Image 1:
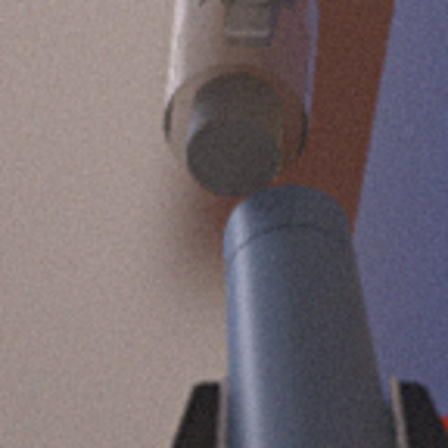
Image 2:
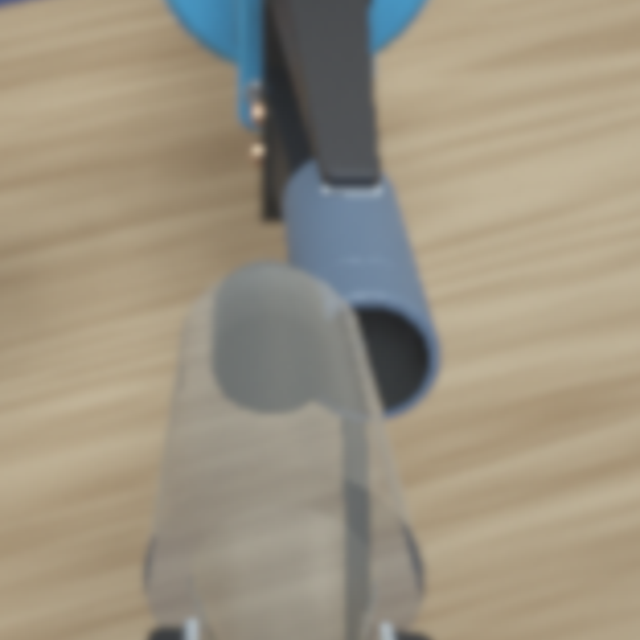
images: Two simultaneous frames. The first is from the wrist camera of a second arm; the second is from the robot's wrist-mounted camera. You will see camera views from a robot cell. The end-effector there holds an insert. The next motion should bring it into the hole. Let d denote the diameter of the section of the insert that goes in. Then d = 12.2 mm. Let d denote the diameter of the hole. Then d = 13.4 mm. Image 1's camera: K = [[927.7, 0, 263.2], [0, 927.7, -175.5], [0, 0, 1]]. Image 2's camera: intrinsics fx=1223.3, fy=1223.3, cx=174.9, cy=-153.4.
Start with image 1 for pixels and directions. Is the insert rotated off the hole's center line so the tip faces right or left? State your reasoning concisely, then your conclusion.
Tip at (232, 158)
30 mm back along its center line: (244, 32)
If it were straight, that would be at (228, 32)
The difference has a component of 16.1 px right
At about 6.54 px/mm, that's 16.1 / 6.54 = 2.5 mm
Its tail end leans asin(2.5 / 30) = 5° that way, so its tip points left
Answer: Left

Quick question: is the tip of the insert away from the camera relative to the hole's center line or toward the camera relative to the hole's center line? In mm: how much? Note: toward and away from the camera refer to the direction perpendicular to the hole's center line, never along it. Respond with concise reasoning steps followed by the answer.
Image 1: tip at (232, 158), hole at (287, 234)
Image 2: tip at (268, 306), hole at (369, 360)
Let g be the gap along the axis, d the offset away from image 1's camera, and s the offset to the right in image 1
s ≈ -6.0 mm
In image 1 it looks 9.2 mm out along the axis: 0.66 g - 0.75 d - 0.03 s = 9.2
In image 2 it looks -9.7 mm across the axis (right is positive): 0.97 d - 0.25 s = -9.7
Solving: g = 0.5 mm, d = -11.5 mm
Answer: Toward, 11.5 mm

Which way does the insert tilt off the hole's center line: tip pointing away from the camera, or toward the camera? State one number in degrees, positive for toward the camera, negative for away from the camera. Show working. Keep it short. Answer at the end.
Tip at (232, 158)
30 mm back along its center line: (244, 32)
If it were straight, that would be at (228, 32)
The difference has a component of 1.1 px away from the camera
At about 5.79 px/mm, that's 1.1 / 5.79 = 0.2 mm
Its tail end leans asin(0.2 / 30) = 0° that way
Answer: 0

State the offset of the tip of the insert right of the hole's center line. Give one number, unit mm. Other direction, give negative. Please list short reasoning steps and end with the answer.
Tip at (232, 158), hole at (287, 234)
Gap along the axis ≈ 0.6 mm
Pushed straight in, it lands at (233, 161)
Its miss has a component of 48.8 px left
Scale that way ≈ 8.1 px/mm
Offset = 48.8 / 8.1 = 6.0 mm
Answer: -6.0
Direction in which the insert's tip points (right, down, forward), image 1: [-0.03, 0.30, -0.95]
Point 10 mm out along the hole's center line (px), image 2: (381, 419)
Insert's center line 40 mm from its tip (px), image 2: (286, 636)
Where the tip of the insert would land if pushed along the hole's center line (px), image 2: (267, 303)

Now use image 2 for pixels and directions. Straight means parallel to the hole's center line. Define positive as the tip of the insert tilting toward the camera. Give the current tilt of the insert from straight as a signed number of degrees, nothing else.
5

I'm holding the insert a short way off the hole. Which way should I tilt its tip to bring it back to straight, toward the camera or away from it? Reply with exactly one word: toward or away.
away
